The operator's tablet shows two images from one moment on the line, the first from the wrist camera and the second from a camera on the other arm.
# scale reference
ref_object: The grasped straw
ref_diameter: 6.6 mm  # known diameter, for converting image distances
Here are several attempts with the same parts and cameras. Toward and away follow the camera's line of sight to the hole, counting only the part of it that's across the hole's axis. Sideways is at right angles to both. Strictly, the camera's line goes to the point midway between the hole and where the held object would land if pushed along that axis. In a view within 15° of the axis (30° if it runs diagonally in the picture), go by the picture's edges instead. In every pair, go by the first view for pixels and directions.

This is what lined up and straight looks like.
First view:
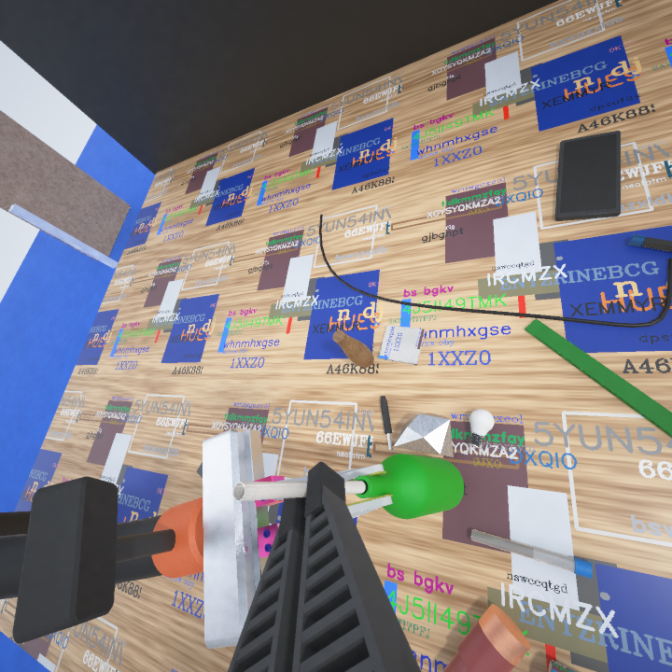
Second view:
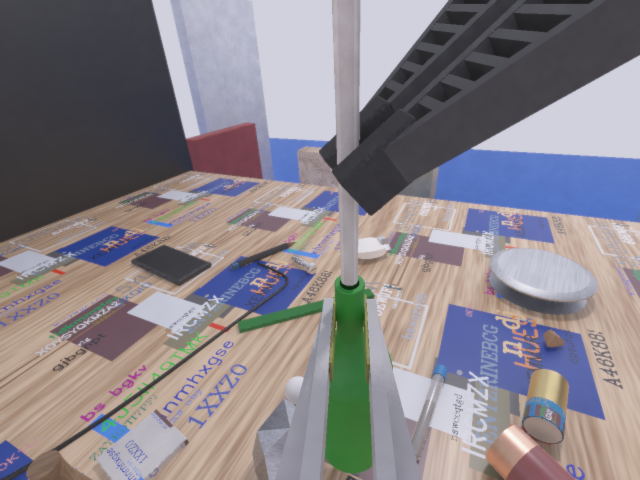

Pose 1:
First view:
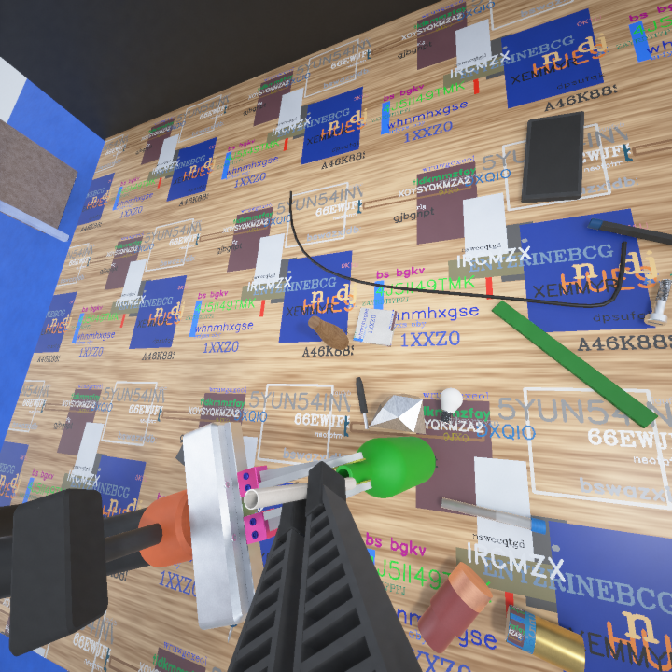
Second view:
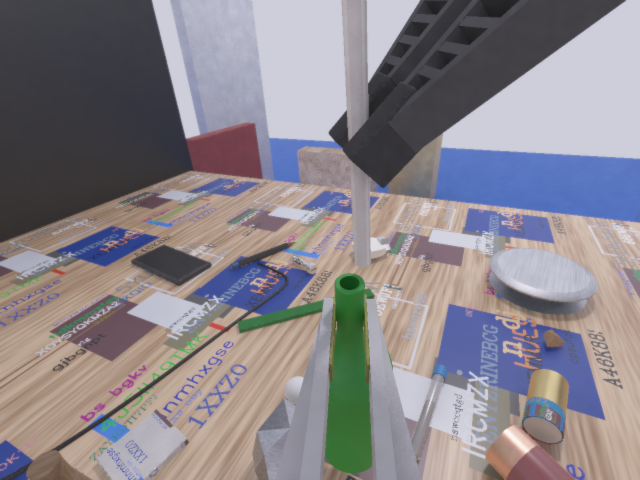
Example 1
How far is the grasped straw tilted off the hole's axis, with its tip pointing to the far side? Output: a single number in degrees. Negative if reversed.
4.6

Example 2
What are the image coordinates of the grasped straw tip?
(351, 483)

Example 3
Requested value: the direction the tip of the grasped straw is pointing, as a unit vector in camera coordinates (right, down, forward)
[0.45, 0.31, 0.84]
